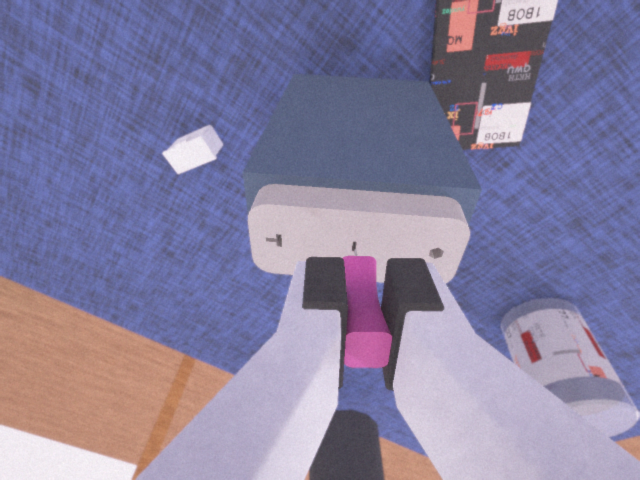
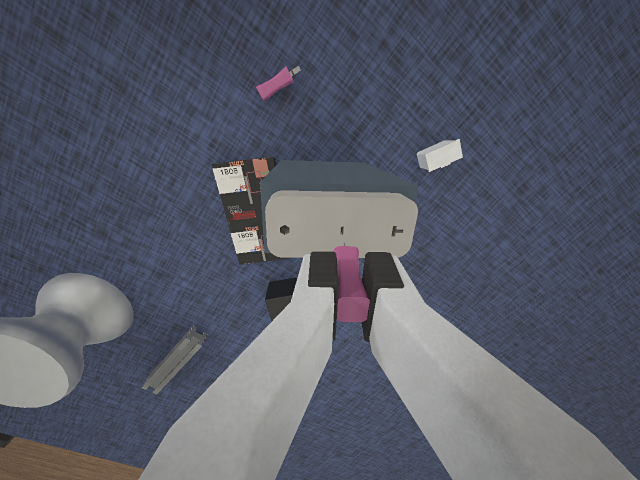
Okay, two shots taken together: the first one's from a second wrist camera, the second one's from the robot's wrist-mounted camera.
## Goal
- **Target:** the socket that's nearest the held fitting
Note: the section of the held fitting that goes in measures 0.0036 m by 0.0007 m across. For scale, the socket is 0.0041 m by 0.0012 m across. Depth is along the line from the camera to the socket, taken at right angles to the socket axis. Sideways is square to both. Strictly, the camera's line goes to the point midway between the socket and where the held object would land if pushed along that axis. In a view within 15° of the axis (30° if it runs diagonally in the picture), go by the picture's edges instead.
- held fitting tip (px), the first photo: x=355, y=254
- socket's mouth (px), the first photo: x=354, y=246
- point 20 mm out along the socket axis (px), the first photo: x=353, y=295
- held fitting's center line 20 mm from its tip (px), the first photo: x=361, y=301
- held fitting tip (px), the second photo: x=344, y=245
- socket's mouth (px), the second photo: x=342, y=230
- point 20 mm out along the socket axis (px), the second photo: x=350, y=250
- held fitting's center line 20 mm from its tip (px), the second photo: x=348, y=276
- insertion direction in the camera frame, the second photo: [-0.06, -0.40, 0.92]
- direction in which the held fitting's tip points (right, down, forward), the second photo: [0.01, -0.53, 0.85]
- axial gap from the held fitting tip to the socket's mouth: 0.008 m
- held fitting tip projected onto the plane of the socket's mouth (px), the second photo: x=341, y=238
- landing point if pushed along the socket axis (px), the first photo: x=355, y=237
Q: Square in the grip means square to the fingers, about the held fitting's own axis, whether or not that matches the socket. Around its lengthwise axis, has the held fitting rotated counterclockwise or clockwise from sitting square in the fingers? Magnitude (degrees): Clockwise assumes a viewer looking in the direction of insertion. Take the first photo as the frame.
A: 0°
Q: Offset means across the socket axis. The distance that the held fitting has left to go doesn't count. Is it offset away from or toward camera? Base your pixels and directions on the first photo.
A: Toward
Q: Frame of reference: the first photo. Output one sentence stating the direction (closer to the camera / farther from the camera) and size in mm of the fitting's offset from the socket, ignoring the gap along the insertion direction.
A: The fitting is 4 mm closer to the camera.
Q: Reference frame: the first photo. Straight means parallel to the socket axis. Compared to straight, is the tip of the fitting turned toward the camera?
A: No
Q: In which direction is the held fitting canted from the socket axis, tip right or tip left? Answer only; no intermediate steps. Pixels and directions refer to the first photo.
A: left
